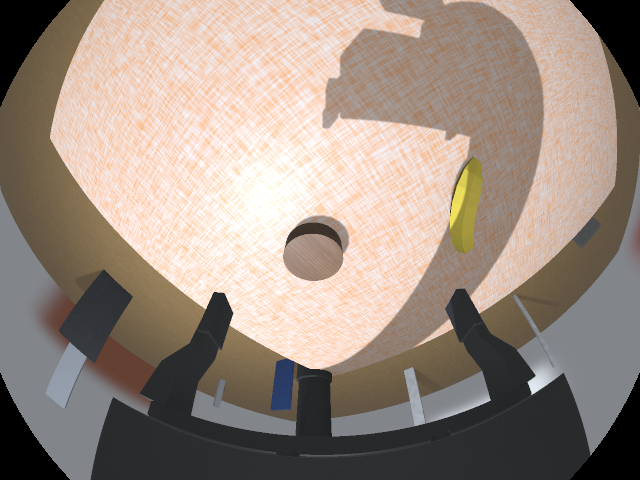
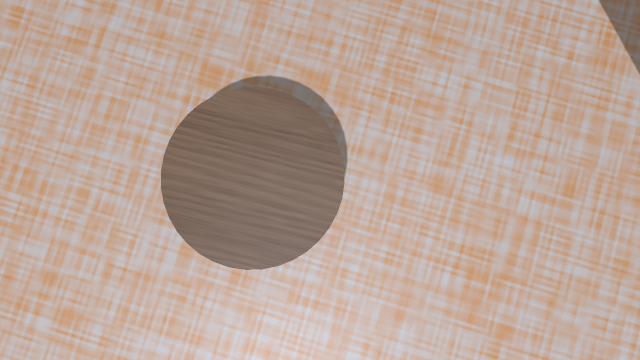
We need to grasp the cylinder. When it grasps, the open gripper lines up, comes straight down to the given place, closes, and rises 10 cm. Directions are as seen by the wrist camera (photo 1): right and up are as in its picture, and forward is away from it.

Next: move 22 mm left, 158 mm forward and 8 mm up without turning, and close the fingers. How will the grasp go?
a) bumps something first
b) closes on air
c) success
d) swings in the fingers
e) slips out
c

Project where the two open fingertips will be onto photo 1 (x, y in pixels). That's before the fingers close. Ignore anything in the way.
(266, 257) and (355, 258)

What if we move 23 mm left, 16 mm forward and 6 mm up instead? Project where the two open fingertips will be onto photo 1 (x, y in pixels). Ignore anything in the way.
(204, 281) and (397, 284)

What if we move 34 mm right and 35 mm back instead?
(296, 345) and (545, 306)

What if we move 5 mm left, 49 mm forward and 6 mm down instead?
(252, 290) and (404, 289)

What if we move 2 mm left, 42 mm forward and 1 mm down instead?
(253, 286) and (412, 285)
